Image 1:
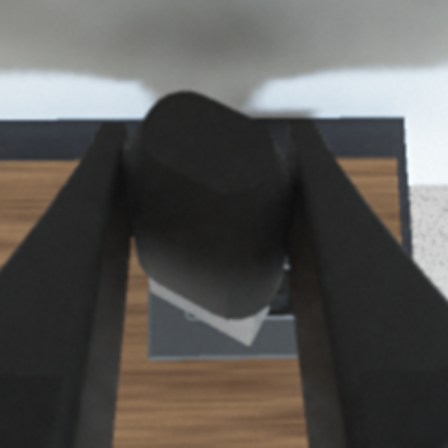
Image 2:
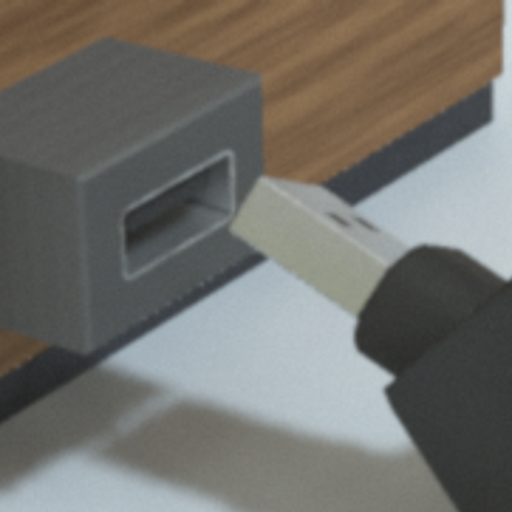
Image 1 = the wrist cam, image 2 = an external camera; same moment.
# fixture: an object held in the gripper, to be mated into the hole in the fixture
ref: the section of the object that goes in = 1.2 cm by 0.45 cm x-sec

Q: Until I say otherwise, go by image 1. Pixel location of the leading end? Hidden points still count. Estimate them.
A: [209, 299]
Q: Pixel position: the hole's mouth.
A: [243, 292]
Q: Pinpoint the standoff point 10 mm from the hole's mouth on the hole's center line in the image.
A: [248, 297]
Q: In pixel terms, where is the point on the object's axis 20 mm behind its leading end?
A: [208, 225]
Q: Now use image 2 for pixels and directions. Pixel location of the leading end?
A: [273, 206]
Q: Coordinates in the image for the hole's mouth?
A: [178, 214]
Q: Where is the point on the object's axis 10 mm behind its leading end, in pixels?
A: [382, 281]
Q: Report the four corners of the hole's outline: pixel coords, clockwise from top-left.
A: [122, 213], [230, 152], [231, 214], [125, 277]
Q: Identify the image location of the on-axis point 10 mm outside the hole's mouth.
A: [290, 245]
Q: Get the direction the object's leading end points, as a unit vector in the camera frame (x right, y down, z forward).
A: [-0.72, -0.59, 0.37]
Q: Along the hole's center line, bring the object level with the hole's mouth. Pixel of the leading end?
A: [211, 189]
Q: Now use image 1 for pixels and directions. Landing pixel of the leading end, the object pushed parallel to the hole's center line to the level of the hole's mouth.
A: [208, 296]
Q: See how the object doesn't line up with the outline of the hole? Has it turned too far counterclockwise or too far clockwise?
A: clockwise
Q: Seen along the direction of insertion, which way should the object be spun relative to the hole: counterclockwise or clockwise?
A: It should be spun counterclockwise.
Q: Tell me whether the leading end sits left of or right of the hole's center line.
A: left
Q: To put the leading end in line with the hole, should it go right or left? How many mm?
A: 4 mm right
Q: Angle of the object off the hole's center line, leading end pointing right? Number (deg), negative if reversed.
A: 1
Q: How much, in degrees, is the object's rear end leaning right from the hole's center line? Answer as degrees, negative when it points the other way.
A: -1
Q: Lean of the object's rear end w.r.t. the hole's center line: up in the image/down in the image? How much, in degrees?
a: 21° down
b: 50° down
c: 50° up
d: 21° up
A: d
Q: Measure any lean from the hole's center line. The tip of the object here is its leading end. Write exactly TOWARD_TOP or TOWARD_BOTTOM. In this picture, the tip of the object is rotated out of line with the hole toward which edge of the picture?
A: TOWARD_BOTTOM
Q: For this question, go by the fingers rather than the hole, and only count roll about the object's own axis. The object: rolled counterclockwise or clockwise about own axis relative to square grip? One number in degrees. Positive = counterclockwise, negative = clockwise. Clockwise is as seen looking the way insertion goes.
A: -29
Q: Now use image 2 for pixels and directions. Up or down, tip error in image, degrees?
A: Up 18°
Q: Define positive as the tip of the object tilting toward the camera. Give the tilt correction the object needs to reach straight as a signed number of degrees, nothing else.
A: -12
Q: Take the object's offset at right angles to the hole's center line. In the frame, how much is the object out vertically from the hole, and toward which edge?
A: 2 mm, toward the top edge
